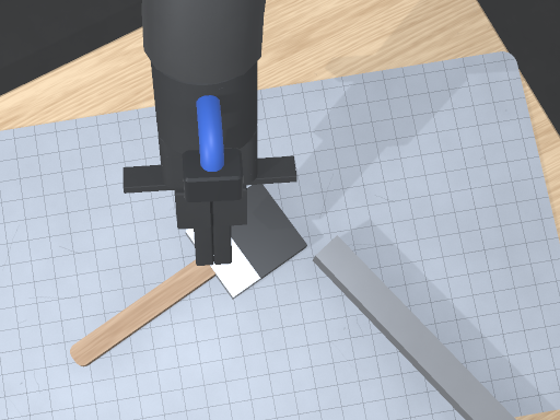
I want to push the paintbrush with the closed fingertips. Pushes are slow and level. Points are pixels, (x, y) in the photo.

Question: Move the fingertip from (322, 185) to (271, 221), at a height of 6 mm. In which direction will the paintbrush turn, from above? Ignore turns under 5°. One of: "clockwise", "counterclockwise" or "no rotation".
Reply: no rotation
